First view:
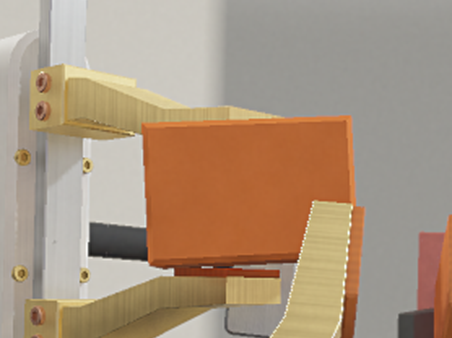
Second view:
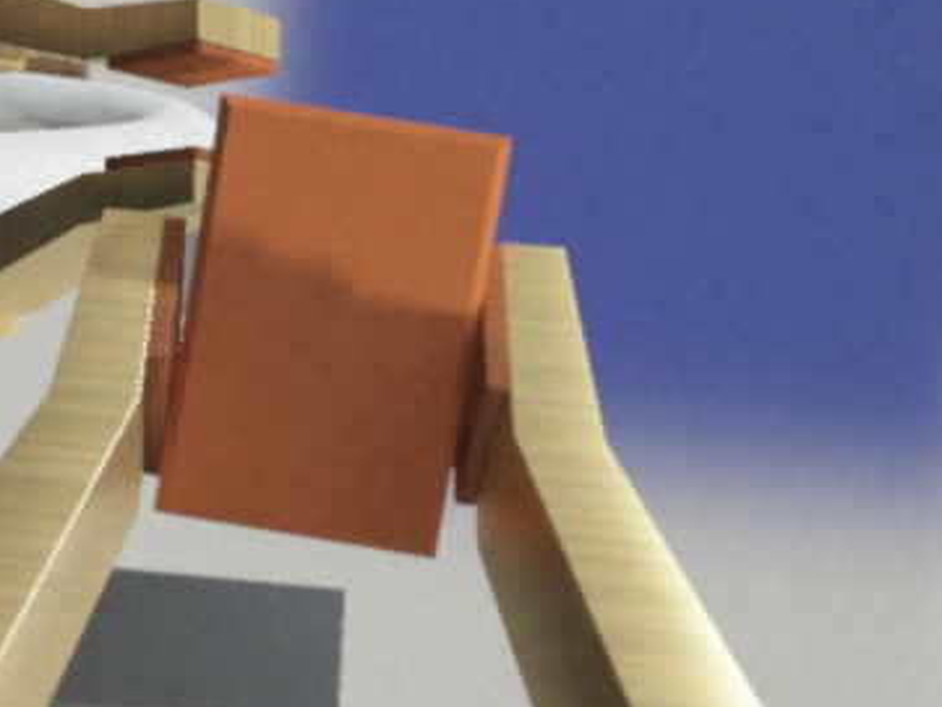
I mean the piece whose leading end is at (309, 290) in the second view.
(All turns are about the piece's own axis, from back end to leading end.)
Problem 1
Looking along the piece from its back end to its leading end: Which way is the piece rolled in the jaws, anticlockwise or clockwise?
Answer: clockwise

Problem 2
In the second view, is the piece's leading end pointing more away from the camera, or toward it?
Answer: away
